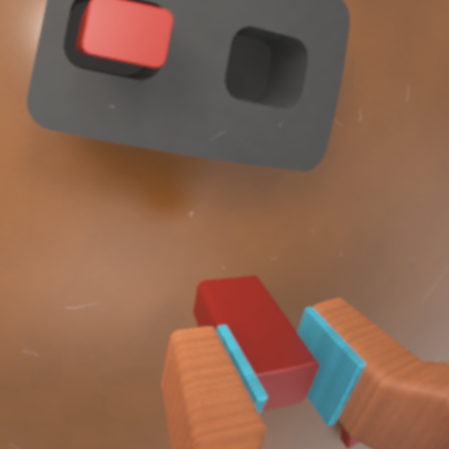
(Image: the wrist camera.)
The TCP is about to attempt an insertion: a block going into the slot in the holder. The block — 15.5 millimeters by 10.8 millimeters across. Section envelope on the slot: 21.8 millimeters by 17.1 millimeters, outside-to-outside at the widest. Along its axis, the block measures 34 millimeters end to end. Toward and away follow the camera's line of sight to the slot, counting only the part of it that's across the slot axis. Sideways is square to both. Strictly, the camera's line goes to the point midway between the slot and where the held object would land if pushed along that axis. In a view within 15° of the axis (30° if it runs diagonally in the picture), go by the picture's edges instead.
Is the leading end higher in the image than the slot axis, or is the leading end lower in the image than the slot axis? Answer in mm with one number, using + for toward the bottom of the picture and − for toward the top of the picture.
49
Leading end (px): (226, 295)
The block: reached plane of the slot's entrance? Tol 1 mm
No
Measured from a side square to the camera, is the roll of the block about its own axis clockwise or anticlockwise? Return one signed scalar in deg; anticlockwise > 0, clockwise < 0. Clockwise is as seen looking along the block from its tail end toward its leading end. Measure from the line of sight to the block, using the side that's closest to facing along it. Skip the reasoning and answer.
-30
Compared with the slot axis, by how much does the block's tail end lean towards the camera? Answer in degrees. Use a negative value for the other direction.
5
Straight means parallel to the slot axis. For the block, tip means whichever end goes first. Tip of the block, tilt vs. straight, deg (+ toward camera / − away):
-5°
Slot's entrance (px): (268, 68)
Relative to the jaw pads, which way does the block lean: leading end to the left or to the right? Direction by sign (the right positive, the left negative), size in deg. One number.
5
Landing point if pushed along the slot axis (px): (215, 279)
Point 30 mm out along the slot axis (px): (350, 75)
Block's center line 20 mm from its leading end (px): (251, 345)
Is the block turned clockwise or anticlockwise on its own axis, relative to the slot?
Anticlockwise
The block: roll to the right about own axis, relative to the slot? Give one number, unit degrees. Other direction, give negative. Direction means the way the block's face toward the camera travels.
-11
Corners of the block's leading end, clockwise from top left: (197, 279), (259, 273), (251, 310), (191, 316)
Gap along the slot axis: 8 mm
